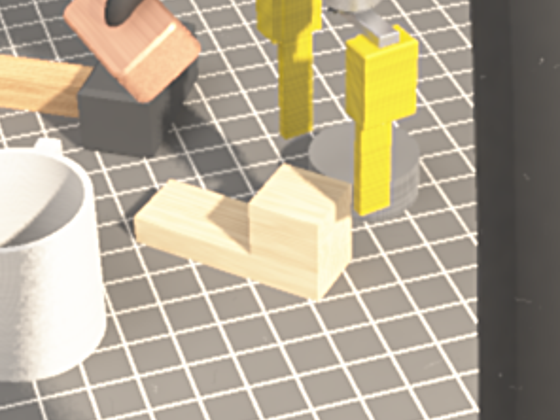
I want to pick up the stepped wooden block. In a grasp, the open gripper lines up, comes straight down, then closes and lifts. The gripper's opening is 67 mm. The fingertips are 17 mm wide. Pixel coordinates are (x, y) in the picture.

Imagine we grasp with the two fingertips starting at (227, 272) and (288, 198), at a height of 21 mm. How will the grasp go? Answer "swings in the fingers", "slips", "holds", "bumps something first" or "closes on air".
holds
